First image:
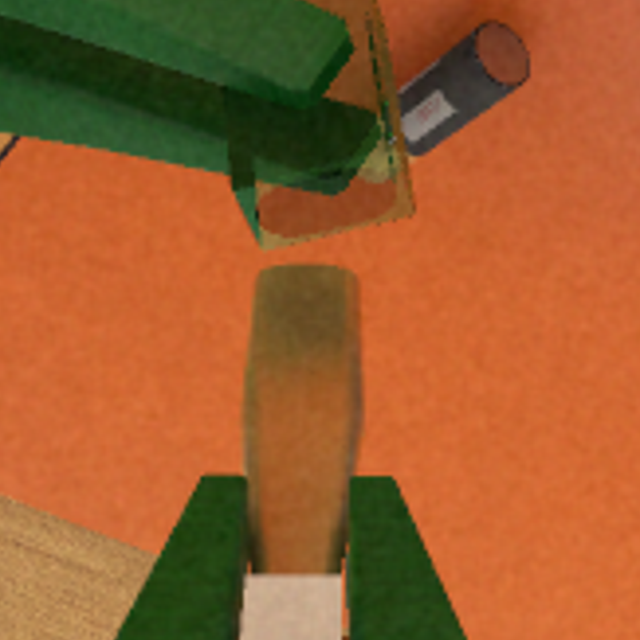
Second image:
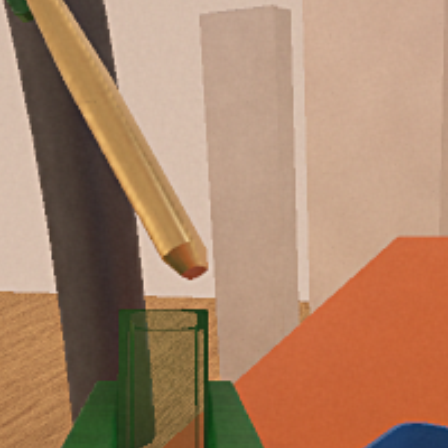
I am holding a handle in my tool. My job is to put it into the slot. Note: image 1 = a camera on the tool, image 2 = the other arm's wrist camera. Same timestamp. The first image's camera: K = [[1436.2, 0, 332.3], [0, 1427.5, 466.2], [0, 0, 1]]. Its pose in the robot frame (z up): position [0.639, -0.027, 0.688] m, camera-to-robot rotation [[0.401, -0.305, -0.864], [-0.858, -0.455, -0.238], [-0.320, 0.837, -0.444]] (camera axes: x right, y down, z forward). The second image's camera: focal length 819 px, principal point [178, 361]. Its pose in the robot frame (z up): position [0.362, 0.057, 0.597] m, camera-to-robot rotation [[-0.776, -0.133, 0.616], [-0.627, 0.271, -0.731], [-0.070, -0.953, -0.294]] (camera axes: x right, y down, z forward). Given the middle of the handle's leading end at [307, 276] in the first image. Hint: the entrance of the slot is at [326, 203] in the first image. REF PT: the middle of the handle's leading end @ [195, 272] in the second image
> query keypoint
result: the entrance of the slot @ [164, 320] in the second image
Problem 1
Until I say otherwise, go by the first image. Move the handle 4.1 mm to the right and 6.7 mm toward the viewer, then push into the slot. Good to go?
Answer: Not yet. Swing the handle's tail end 3° to the right and 28° away from the viewer, pivoting on its leading end. Twist it 17° anticlockwise, as seen from its tail end. Then make that move, and slide it straight in.
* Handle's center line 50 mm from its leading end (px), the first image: [301, 447]
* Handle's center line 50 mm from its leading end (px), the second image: [75, 54]
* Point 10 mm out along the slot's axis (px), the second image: [164, 269]
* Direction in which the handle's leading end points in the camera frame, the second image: [0.47, 0.87, -0.14]
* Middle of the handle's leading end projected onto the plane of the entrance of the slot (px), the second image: [195, 315]
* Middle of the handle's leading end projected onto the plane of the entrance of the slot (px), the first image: [302, 234]
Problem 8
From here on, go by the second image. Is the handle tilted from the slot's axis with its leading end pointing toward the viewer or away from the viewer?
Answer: Toward
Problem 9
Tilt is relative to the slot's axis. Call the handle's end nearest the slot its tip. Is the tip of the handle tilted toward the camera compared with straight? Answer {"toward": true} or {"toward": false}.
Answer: {"toward": true}
